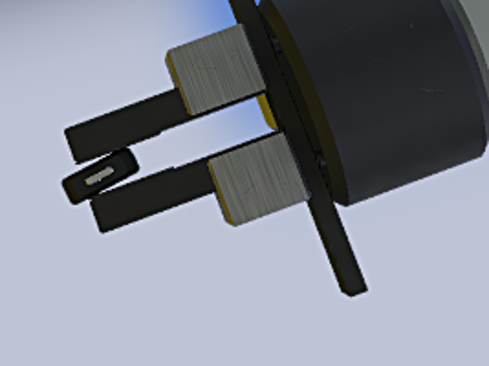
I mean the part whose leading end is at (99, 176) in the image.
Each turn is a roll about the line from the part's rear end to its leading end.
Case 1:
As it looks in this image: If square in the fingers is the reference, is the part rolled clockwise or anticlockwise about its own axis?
Anticlockwise

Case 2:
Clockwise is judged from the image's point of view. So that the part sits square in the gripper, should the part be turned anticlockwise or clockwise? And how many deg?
8 deg clockwise
